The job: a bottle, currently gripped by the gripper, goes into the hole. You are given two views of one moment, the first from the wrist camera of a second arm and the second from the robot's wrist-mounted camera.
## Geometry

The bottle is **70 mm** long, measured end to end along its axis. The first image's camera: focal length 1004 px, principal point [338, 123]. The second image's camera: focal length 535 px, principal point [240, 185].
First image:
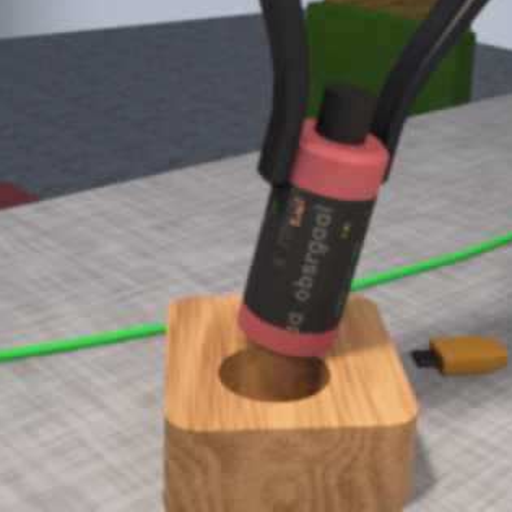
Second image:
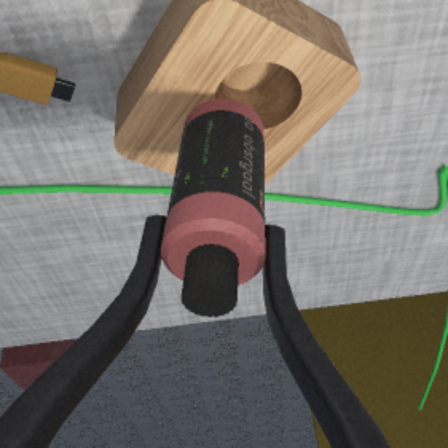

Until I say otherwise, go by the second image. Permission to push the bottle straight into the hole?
No. Swing the bottle's back end 7° right and 9° farther from the camera, pivoting on its leading end. Shift the bottle 12.8 mm right and 9.2 mm closer to the camera. Then push it straight in.
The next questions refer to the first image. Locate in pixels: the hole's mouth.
[274, 372]
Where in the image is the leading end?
[284, 335]
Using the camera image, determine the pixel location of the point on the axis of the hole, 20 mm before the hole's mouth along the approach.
[278, 300]
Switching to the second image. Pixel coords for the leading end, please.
[224, 129]
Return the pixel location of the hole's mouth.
[258, 98]
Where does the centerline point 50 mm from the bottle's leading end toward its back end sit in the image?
[214, 238]
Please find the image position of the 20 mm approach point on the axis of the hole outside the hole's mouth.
[266, 141]
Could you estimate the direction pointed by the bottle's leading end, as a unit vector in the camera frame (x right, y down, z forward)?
[0.03, -0.65, 0.76]
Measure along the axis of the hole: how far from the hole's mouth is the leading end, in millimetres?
2.4 mm
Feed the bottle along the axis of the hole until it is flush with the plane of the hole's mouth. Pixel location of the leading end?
[223, 125]
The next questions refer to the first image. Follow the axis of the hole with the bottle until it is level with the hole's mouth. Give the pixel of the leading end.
[283, 343]
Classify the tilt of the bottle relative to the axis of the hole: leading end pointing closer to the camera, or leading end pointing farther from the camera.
Farther
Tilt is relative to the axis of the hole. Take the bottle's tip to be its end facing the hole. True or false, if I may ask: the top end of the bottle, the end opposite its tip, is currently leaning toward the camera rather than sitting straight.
True
